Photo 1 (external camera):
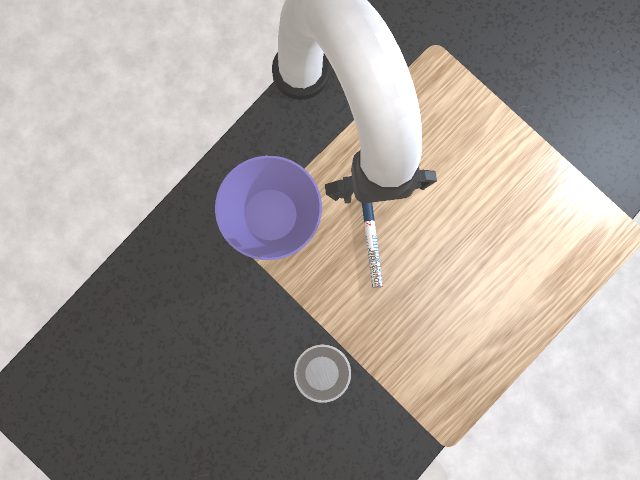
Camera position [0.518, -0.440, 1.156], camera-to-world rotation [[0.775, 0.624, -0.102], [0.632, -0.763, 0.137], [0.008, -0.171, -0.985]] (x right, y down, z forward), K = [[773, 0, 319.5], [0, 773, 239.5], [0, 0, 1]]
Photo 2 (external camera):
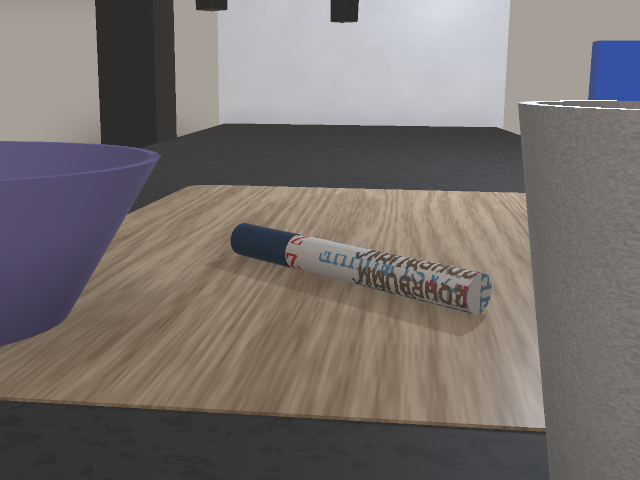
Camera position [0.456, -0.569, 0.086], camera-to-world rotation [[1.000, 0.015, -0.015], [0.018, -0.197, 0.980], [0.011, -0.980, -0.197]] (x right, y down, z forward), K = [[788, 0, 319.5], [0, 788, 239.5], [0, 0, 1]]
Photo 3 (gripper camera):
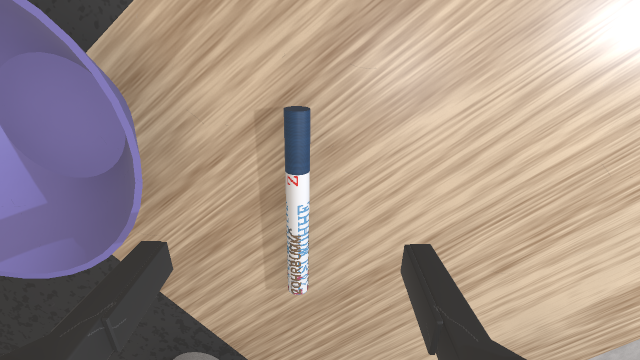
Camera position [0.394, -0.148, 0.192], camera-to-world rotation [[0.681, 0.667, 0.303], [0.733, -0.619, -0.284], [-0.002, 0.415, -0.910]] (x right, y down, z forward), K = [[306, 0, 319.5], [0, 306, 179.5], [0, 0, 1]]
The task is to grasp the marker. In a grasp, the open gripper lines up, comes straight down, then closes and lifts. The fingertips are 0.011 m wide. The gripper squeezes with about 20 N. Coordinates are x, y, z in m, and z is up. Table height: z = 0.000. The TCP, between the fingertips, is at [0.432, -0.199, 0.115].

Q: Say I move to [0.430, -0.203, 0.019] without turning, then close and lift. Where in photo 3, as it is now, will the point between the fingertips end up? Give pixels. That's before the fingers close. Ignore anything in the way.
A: [295, 156]

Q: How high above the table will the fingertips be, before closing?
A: 0.019 m

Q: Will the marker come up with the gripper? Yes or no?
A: No

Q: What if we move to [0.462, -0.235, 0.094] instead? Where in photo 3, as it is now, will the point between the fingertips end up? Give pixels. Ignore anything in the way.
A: [282, 311]

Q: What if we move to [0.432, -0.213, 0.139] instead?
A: [235, 350]

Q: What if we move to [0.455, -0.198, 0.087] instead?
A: [333, 245]

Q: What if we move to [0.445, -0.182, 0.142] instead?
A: [363, 327]
